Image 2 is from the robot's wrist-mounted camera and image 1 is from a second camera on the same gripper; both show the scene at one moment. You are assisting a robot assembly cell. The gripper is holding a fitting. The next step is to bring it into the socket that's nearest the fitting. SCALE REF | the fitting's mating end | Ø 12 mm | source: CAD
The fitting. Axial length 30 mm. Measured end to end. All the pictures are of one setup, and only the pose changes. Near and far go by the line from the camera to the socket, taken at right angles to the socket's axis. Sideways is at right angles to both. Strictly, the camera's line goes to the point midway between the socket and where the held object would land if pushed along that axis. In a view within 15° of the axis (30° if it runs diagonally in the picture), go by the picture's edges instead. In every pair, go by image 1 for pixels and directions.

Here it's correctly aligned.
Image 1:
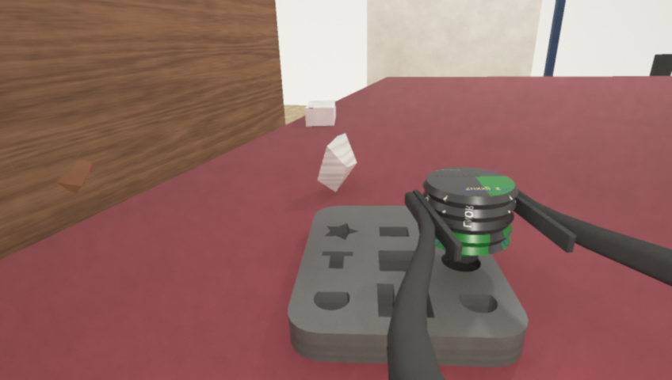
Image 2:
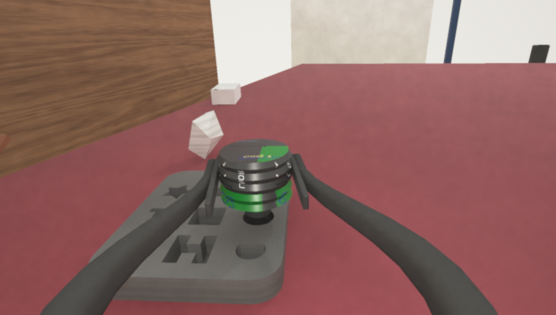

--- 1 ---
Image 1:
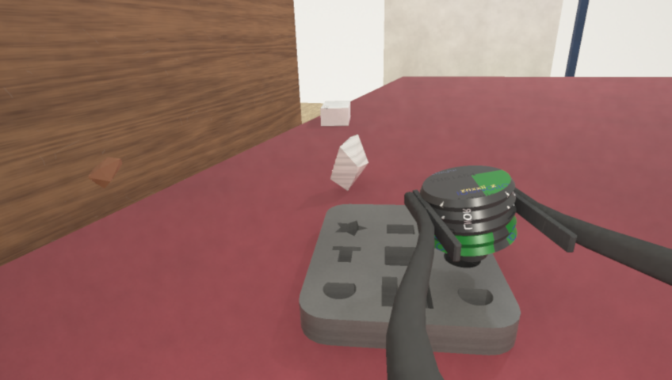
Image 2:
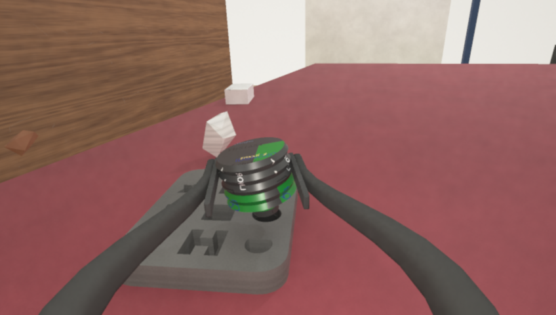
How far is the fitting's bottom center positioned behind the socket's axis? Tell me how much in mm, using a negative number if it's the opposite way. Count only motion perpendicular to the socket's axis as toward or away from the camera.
-7.5
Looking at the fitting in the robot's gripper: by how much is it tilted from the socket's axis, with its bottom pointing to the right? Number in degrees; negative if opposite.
9
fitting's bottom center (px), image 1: (471, 253)
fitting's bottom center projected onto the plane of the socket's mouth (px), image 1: (469, 269)
